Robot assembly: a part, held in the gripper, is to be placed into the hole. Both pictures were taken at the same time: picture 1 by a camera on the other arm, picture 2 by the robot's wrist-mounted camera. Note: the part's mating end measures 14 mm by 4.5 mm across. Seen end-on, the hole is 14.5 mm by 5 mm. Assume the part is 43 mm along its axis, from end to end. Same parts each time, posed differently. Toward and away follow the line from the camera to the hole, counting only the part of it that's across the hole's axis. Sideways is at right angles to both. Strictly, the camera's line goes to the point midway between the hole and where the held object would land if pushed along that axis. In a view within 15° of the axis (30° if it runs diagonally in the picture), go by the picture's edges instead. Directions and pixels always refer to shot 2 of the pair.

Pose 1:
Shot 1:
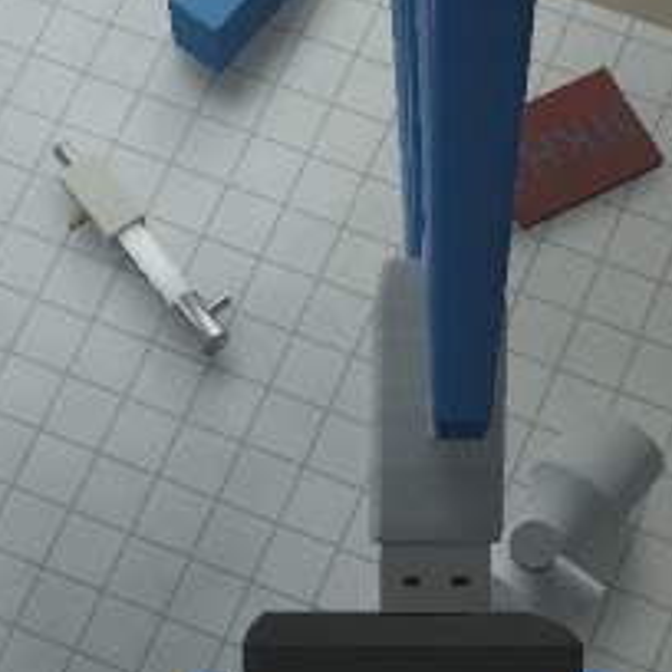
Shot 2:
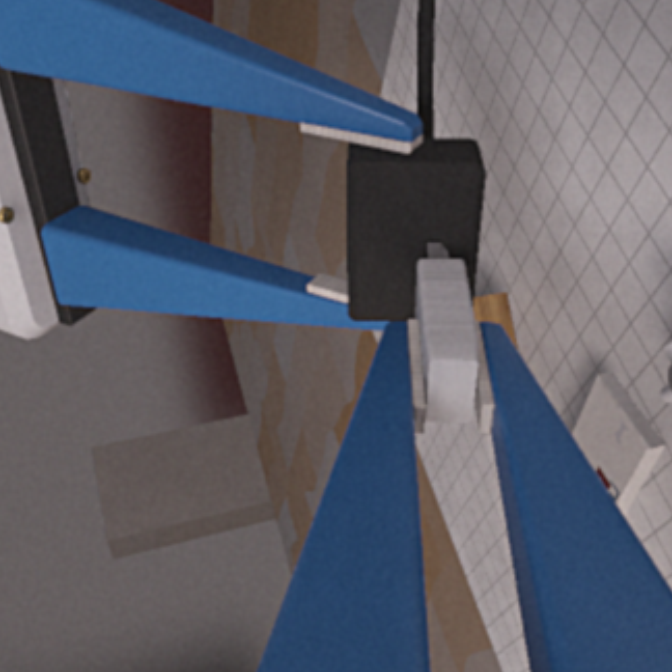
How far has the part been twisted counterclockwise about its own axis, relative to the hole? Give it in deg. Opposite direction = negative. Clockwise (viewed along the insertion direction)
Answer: 0

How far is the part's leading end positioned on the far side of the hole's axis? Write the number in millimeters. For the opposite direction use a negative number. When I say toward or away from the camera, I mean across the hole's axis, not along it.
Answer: 0.0

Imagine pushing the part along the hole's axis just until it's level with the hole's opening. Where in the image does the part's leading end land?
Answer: (436,269)

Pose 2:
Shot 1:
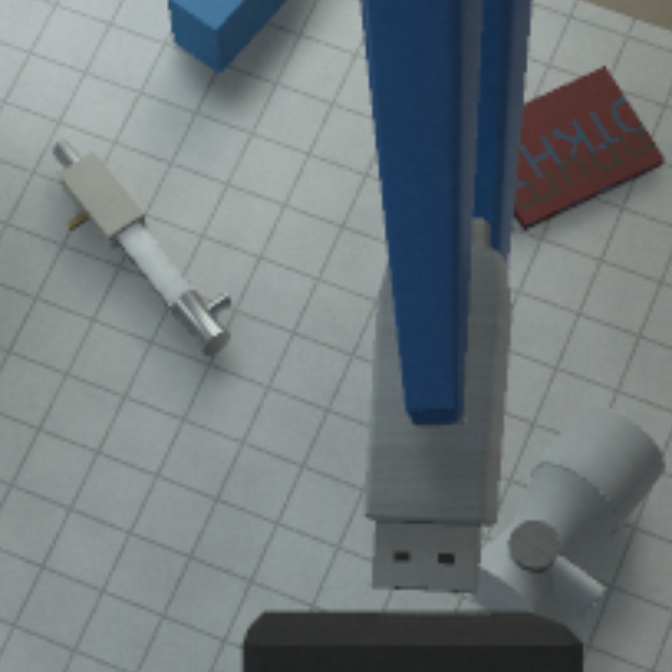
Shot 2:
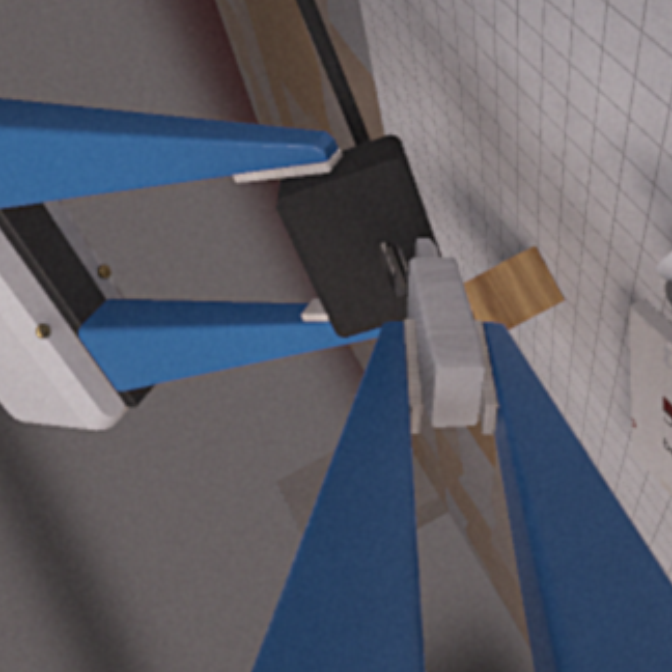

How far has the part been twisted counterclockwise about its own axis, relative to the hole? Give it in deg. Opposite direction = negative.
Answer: -20

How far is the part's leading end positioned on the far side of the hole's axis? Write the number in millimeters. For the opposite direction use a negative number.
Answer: -1.7

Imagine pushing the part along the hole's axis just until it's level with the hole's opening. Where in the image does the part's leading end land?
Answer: (424,259)

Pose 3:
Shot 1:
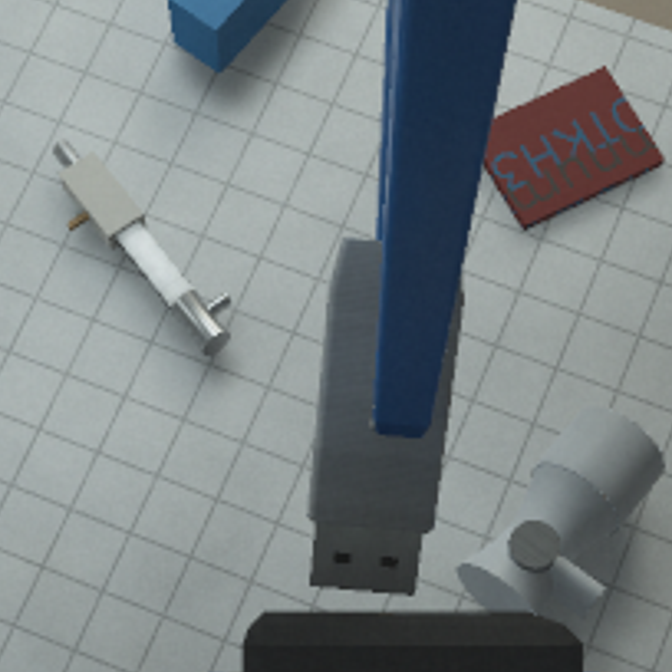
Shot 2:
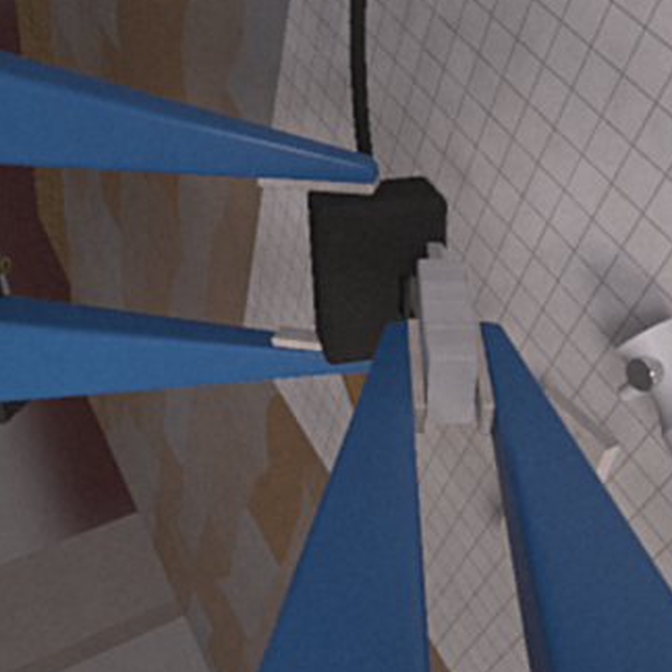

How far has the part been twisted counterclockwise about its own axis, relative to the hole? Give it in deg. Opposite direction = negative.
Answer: -1

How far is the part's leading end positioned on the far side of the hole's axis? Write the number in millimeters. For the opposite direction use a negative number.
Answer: -5.2

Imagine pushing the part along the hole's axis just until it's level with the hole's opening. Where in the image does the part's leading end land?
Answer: (431,263)

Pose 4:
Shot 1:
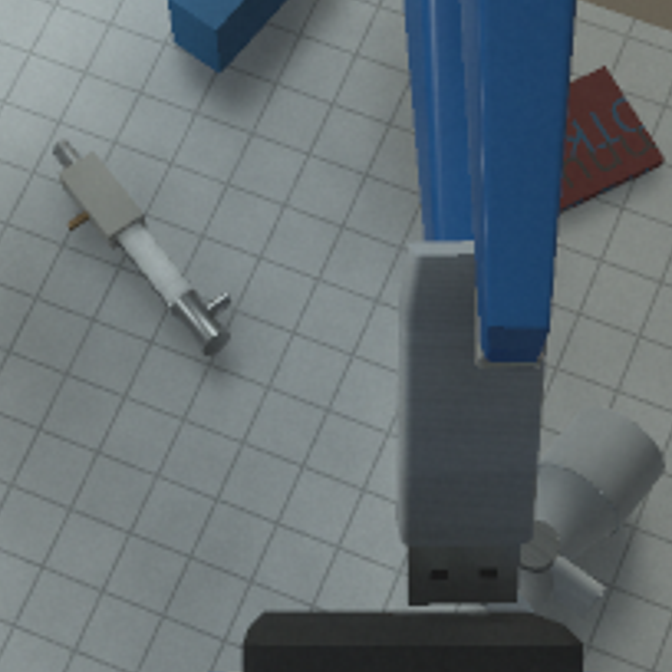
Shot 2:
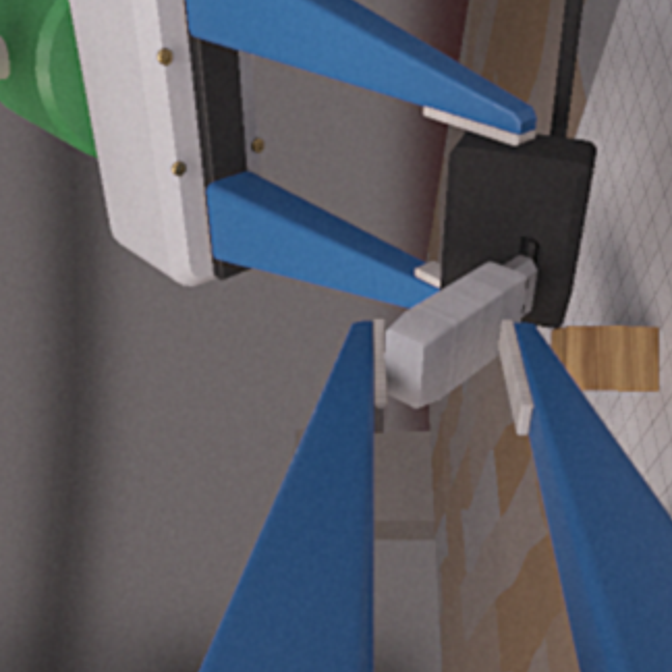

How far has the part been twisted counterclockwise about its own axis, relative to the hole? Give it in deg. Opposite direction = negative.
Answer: 0

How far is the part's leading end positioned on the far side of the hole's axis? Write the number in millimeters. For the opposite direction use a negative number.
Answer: 3.4

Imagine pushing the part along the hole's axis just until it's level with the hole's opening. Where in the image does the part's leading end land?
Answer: (527,282)
